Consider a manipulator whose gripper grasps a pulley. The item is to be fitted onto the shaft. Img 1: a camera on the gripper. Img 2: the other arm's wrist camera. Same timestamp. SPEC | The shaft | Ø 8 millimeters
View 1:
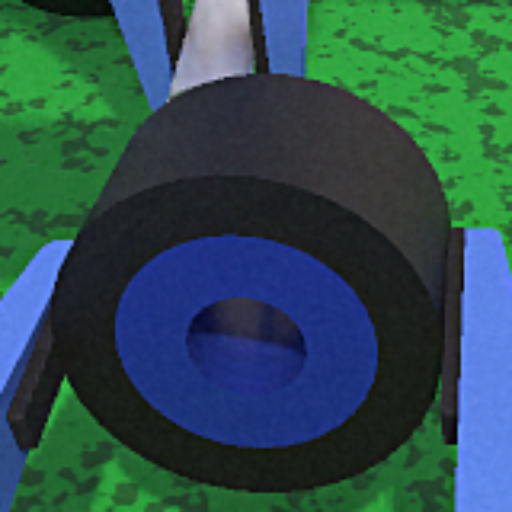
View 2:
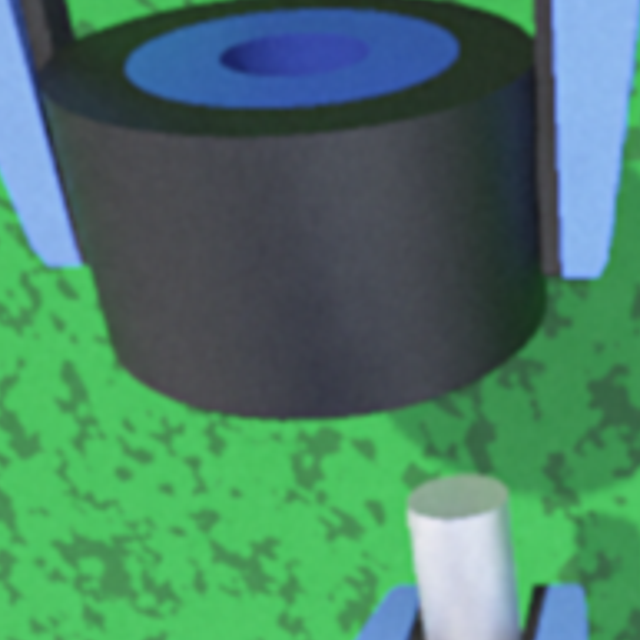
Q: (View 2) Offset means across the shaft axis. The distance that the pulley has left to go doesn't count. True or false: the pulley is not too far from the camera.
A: False

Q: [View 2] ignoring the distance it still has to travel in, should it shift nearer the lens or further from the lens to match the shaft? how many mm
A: nearer the lens, 6.0 mm

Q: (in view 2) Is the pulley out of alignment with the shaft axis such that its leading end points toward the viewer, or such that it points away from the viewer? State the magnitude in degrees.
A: 8° away

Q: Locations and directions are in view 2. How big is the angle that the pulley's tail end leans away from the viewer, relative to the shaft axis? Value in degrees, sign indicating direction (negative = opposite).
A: -8

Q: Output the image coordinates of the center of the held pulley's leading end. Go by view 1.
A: [281, 226]

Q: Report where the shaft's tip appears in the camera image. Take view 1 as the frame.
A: [202, 119]

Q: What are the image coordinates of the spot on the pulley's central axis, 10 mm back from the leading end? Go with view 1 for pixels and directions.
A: [264, 284]

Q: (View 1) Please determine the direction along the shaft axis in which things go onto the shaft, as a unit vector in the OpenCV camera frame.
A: [0.01, -0.64, 0.77]

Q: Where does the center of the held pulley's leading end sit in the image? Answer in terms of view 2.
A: [334, 317]

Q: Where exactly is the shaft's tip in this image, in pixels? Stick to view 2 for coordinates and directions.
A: [457, 497]

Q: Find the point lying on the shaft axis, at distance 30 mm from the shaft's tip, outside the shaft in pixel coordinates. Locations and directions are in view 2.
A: [408, 94]

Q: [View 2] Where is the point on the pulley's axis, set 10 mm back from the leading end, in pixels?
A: [315, 188]

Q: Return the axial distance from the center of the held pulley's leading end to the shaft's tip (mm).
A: 13.5

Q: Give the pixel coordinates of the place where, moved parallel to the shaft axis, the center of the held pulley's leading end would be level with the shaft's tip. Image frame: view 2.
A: [360, 476]

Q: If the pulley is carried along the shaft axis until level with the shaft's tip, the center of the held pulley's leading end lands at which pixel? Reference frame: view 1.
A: [292, 145]

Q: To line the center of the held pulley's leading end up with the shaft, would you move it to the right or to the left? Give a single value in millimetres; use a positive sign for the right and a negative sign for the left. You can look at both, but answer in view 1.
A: -9.5

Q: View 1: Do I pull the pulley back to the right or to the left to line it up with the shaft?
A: left

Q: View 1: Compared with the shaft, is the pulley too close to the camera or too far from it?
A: Too far

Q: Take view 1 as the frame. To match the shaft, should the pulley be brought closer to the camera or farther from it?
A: Closer
